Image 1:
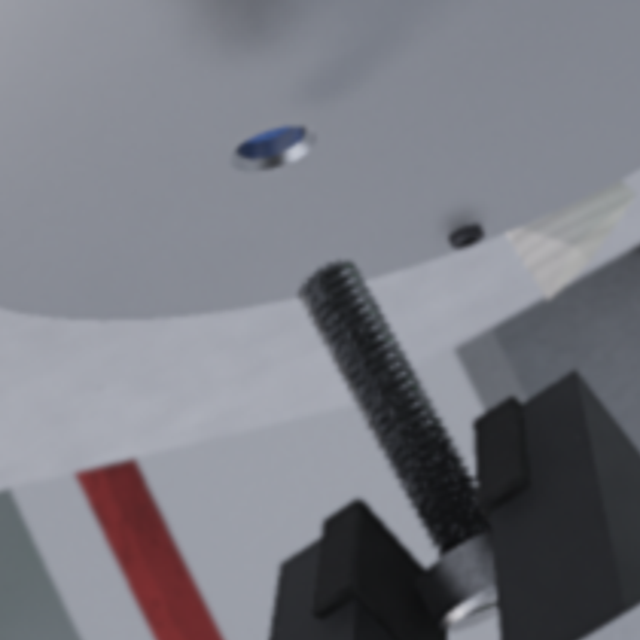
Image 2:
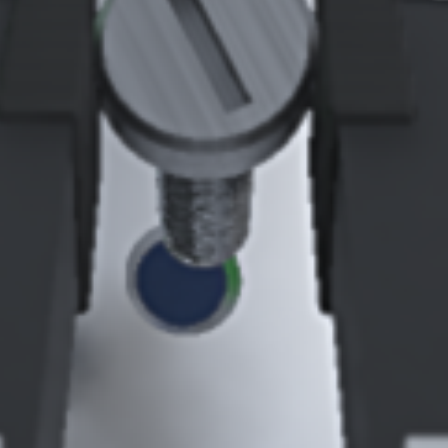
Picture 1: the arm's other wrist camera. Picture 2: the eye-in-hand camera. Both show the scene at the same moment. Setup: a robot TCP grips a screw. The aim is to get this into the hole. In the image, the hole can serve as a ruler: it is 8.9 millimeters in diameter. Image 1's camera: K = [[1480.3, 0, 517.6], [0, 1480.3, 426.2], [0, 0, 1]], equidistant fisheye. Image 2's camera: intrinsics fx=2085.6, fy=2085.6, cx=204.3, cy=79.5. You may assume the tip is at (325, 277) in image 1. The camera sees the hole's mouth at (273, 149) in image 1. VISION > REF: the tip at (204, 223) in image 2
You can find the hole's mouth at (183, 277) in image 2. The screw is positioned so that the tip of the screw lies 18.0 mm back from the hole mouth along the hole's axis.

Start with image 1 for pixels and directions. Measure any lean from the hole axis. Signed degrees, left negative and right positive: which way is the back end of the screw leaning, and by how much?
+9°

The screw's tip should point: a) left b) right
b

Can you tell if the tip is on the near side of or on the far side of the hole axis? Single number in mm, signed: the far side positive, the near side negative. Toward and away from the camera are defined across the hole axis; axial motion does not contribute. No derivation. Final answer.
-0.7

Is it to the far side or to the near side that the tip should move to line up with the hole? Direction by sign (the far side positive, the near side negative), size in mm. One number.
0.7

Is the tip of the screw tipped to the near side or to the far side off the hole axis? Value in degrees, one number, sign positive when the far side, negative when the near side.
5

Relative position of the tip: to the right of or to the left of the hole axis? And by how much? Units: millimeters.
right, 1.1 mm

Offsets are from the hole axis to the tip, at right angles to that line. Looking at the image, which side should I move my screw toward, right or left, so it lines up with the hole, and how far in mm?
Left, 1.1 mm

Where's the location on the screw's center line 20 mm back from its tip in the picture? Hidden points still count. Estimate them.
(404, 422)

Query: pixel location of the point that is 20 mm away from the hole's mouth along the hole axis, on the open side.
(322, 298)

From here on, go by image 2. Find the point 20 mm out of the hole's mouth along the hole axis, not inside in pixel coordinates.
(223, 215)

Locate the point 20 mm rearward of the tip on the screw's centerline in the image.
(204, 151)

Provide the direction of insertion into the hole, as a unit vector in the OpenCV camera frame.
[-0.18, 0.35, 0.92]

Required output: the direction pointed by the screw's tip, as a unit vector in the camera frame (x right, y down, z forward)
[0.00, 0.34, 0.94]

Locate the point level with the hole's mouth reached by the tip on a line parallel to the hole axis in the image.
(169, 279)

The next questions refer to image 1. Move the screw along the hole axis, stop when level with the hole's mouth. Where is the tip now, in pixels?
(281, 144)
